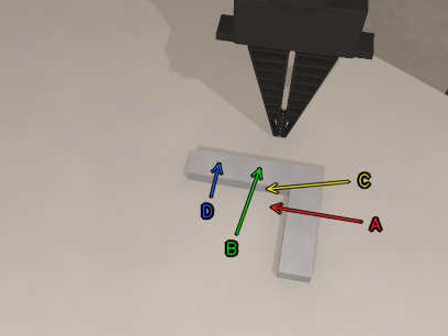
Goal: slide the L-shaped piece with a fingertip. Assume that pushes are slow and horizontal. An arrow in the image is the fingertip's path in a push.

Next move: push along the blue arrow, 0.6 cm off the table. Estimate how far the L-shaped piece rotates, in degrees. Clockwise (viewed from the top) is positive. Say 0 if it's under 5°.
16
